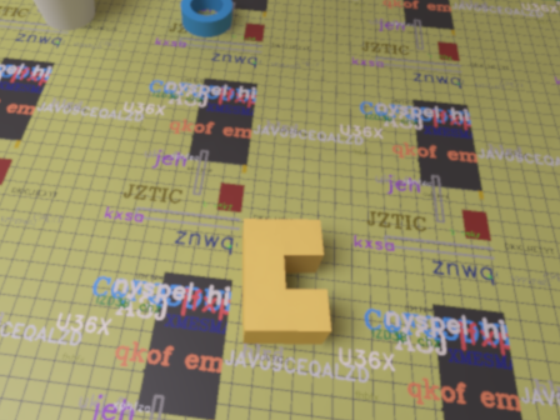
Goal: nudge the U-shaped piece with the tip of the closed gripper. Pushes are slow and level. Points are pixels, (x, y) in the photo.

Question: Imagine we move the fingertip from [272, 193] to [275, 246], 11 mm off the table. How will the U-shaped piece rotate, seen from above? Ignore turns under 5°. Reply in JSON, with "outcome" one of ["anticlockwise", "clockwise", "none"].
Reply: {"outcome": "none"}
